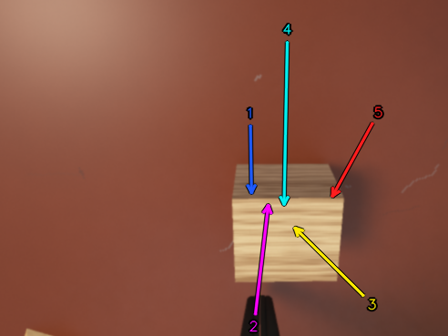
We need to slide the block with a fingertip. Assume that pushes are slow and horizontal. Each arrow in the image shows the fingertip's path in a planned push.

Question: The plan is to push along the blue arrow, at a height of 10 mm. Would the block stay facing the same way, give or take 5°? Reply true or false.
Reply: false
